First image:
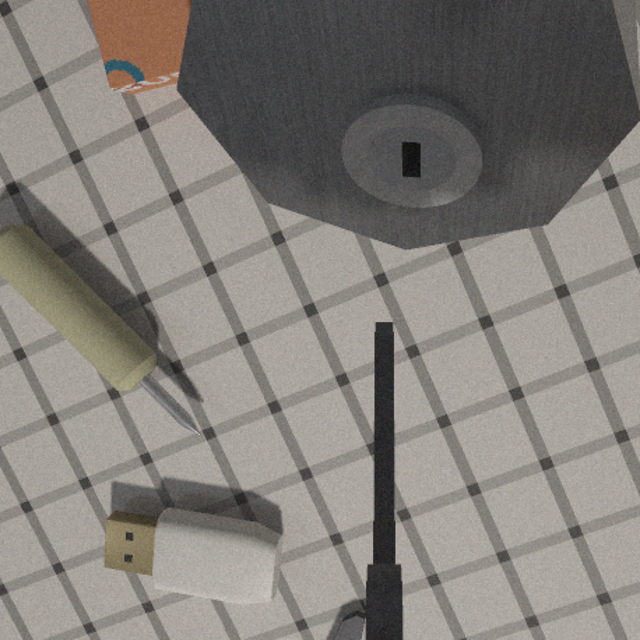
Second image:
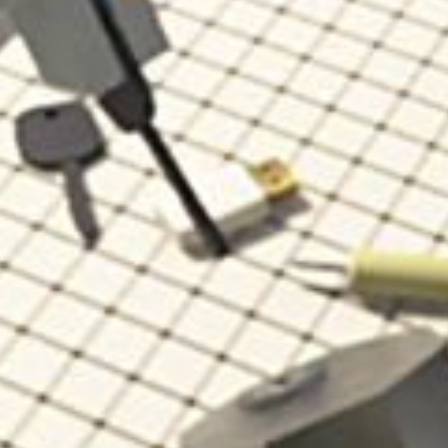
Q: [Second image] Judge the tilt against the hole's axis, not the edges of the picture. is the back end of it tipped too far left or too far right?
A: left
